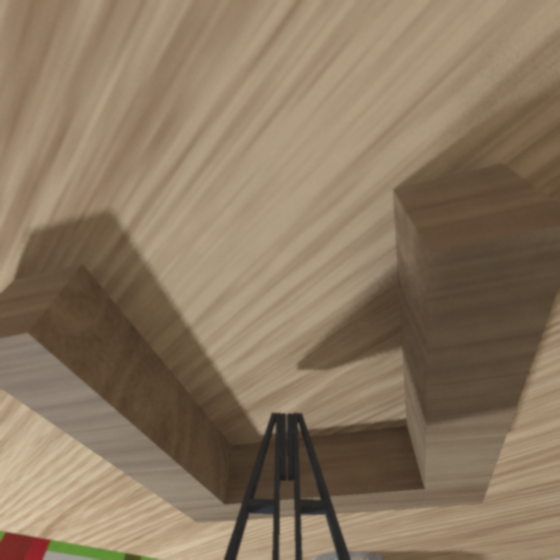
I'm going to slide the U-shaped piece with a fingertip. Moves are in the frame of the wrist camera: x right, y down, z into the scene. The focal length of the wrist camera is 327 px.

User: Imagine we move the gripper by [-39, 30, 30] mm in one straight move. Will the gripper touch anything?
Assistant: Yes.
